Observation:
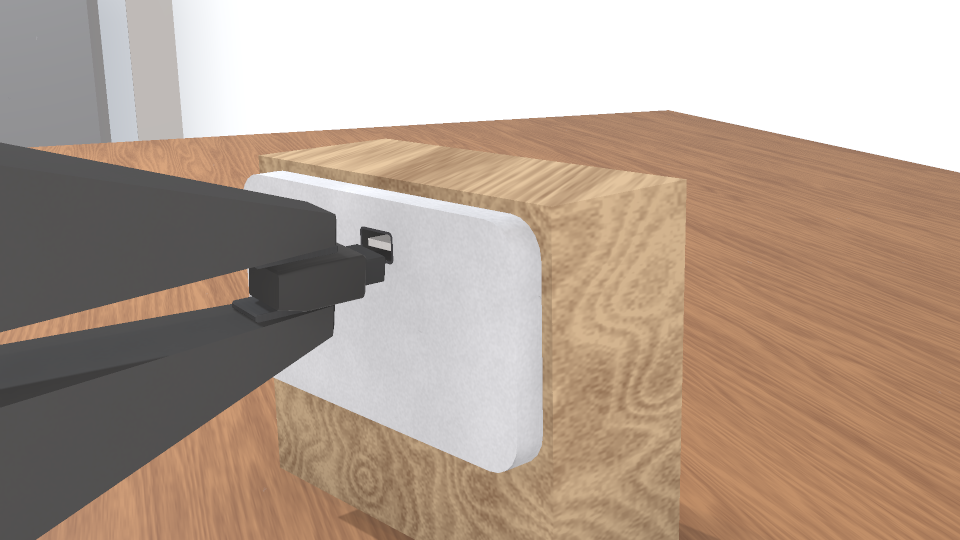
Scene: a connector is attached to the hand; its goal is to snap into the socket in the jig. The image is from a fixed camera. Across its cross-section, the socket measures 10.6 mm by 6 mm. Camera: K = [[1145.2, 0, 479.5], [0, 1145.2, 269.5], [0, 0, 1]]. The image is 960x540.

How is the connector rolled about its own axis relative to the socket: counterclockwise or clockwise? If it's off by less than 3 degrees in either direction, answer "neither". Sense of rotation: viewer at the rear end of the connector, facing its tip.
Clockwise
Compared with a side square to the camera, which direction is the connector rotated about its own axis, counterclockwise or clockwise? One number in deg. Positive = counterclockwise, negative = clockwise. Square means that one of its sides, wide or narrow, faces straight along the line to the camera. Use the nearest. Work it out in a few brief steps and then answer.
Across its tip, its midline runs from [370, 274] to [371, 249]
Square to the camera, that would run from [373, 275] to [368, 249]
So it's rolled about 24° clockwise
Answer: -24
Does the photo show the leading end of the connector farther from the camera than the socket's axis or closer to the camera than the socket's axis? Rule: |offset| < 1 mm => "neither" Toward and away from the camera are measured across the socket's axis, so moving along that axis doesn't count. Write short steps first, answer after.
Tip at [370, 262], socket at [376, 245]
Gap along the axis ≈ 6.4 mm
Pushed straight in, it lands at [394, 257]
Its miss has a component of 14.9 px closer to the camera
Scale that way ≈ 2.67 px/mm
Offset = 14.9 / 2.67 = 5.6 mm
Answer: Closer
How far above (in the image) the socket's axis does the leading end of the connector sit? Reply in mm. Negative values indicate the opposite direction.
-3.4
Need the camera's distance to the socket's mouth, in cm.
25.5 cm
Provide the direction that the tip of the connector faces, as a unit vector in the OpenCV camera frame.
[0.74, -0.18, 0.65]
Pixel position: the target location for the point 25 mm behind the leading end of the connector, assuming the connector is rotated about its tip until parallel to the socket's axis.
[270, 284]
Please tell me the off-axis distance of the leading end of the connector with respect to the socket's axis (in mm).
6.5 mm
